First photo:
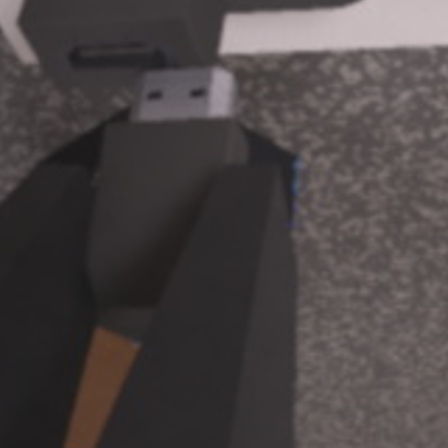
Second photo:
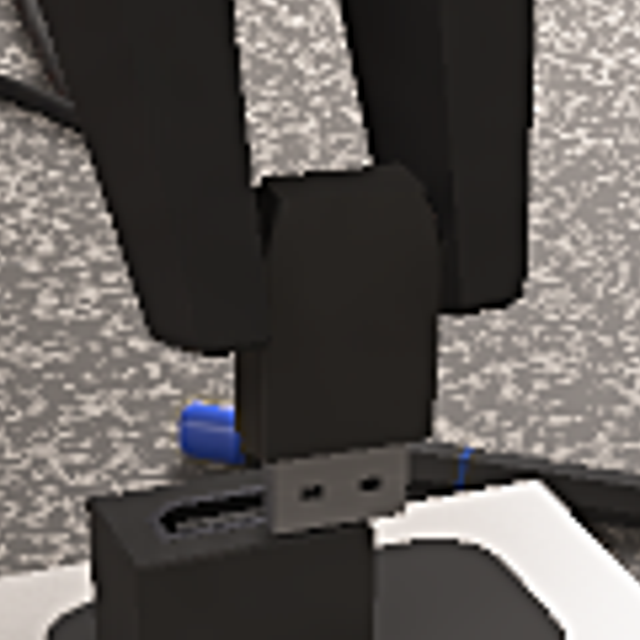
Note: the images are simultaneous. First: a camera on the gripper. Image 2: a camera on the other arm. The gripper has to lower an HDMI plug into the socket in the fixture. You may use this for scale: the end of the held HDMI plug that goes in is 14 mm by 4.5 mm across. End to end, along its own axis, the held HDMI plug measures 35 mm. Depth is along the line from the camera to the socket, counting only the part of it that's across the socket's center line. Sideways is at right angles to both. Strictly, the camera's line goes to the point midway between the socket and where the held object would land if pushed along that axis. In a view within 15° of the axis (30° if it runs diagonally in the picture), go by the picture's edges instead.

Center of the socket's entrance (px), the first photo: (115, 55)
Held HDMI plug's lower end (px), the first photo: (184, 77)
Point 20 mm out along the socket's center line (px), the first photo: (86, 183)
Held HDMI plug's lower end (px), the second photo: (331, 515)
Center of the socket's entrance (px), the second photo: (230, 510)
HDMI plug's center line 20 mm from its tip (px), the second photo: (337, 332)
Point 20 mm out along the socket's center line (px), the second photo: (223, 325)
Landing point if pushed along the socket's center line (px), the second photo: (331, 518)
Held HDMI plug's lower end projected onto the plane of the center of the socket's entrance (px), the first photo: (185, 75)

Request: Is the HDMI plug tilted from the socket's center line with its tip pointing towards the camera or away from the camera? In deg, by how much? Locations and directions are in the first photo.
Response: 1 deg towards

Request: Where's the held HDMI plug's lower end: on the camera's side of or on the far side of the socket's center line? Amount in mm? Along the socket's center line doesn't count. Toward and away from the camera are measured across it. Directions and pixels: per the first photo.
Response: 1 mm to the far side

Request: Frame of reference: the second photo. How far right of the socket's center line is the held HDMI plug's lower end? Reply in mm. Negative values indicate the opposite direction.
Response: 10

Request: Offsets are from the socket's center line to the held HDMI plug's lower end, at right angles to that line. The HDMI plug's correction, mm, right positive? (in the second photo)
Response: -10 mm
